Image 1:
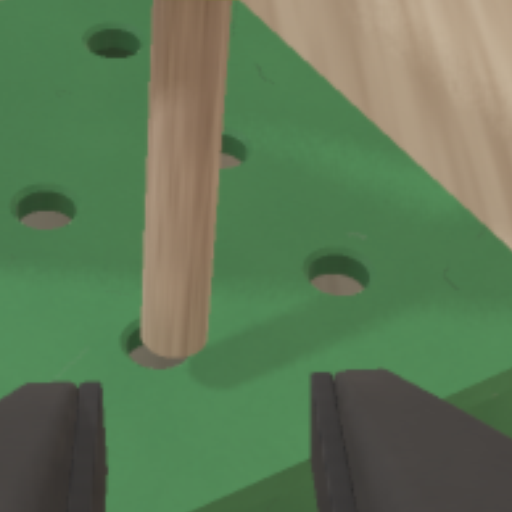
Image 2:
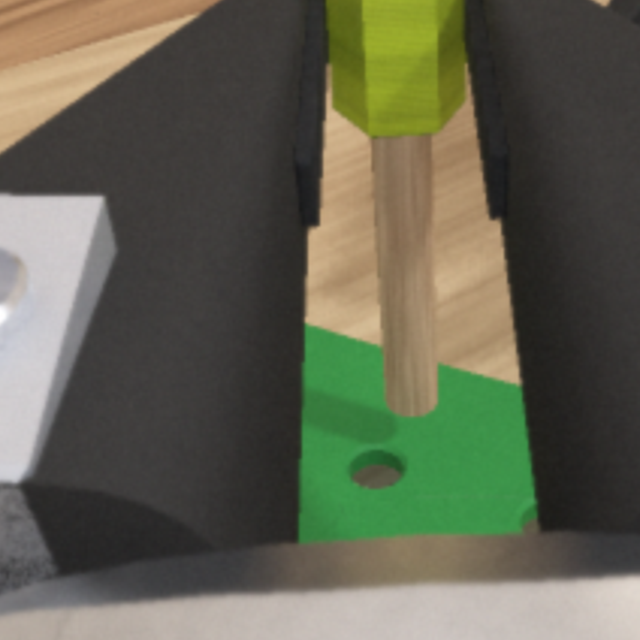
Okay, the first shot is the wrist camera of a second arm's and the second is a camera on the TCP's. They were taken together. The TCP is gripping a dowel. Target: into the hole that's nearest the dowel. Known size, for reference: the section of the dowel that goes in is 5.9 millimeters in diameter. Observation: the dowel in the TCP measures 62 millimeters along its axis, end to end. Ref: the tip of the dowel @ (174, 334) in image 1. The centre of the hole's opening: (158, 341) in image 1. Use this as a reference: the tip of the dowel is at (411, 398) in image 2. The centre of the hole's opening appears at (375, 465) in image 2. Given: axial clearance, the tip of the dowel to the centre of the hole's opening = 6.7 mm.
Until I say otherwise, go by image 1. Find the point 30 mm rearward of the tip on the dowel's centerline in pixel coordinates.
(189, 53)
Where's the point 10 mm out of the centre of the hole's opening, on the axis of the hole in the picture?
(162, 262)
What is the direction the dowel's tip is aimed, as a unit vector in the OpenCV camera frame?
[-0.07, 0.73, 0.68]
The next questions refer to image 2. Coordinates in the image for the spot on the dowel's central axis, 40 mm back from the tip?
(399, 92)
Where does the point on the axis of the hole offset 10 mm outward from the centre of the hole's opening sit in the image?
(370, 405)
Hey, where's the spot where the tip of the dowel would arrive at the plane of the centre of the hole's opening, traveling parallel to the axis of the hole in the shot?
(413, 438)
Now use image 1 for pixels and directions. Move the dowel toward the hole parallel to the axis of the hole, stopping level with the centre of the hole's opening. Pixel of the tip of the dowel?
(171, 387)
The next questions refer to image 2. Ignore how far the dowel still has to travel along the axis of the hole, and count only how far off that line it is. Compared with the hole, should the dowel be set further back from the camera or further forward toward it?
Further forward
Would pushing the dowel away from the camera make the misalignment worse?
Yes
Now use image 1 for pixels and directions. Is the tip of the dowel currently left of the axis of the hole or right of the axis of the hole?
right
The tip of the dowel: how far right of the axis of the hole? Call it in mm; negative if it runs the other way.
1
